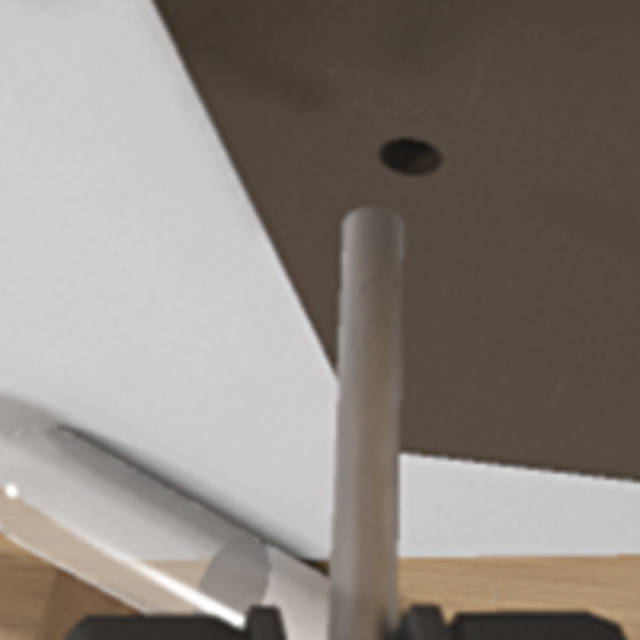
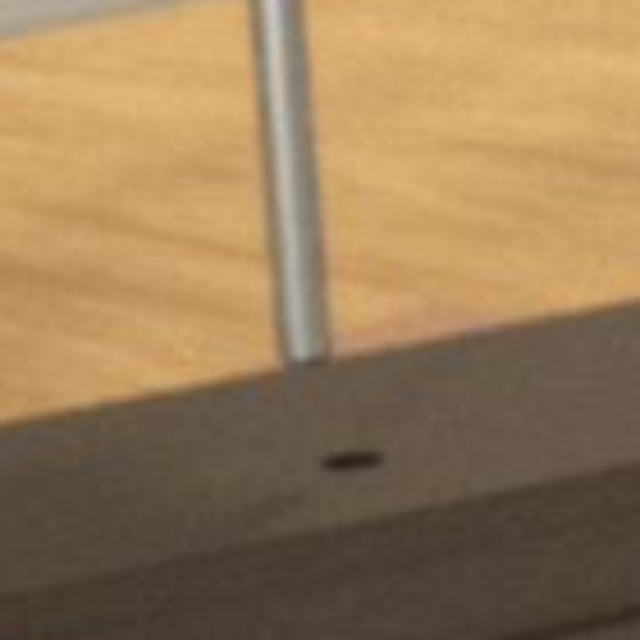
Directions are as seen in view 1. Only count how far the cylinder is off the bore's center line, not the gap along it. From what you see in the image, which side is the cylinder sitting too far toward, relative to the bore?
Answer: The left
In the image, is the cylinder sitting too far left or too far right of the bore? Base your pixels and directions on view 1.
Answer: Left
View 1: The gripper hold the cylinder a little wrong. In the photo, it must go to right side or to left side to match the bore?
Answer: Right side
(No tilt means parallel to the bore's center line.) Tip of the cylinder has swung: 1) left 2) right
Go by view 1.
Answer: 1
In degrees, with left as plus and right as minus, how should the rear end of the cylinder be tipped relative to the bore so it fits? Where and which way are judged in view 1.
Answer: +8.1°
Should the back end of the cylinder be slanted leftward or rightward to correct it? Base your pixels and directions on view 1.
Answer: It should be slanted leftward.
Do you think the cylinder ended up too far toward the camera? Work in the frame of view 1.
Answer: Yes
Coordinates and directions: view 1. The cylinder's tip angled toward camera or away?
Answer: toward
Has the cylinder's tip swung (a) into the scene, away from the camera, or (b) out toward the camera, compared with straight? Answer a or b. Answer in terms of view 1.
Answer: b
